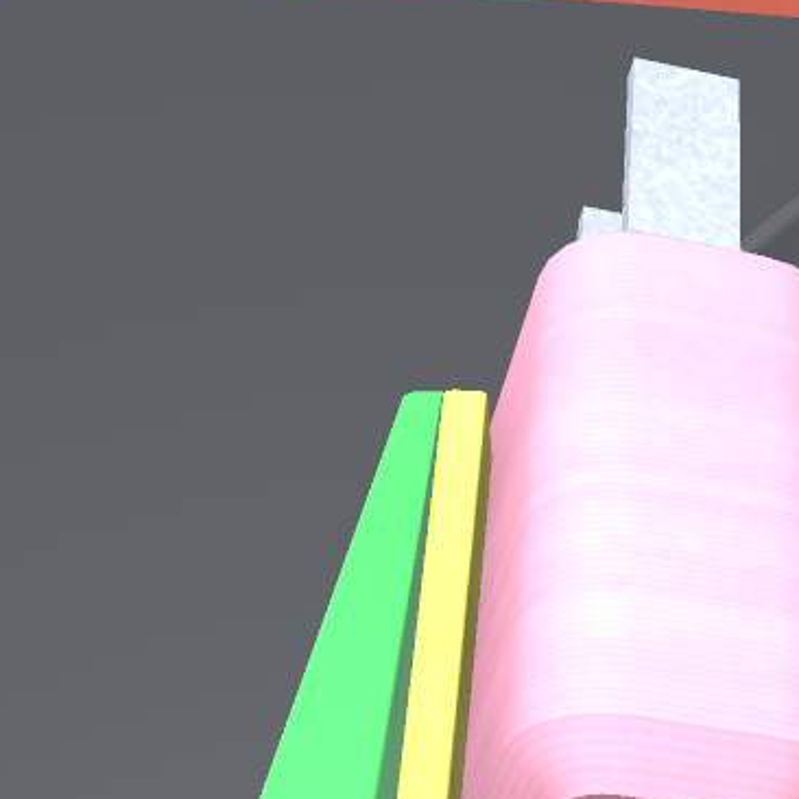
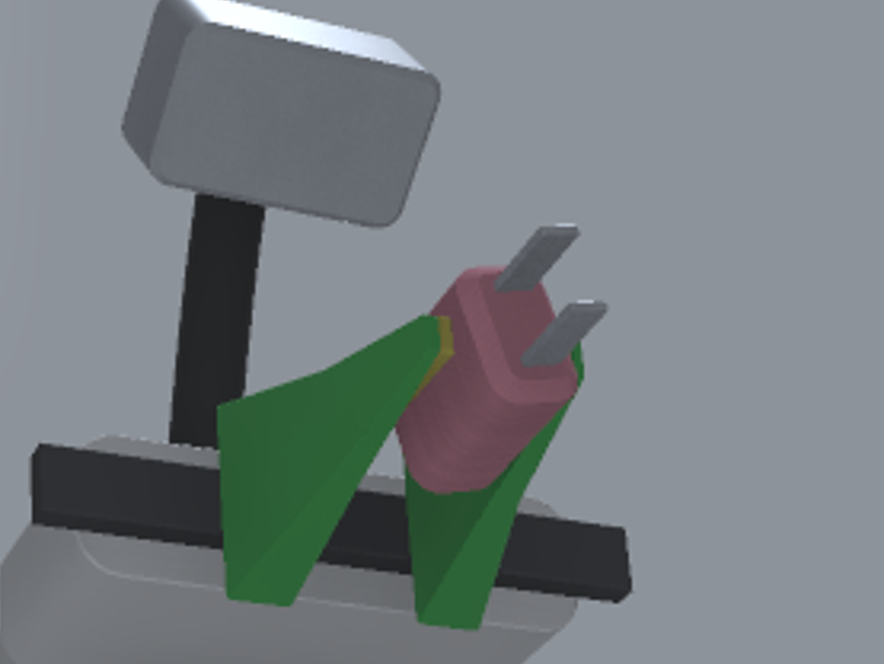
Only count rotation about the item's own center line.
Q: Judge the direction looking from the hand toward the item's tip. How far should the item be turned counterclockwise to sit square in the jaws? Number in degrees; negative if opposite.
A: +14
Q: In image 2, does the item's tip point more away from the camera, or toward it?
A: Toward
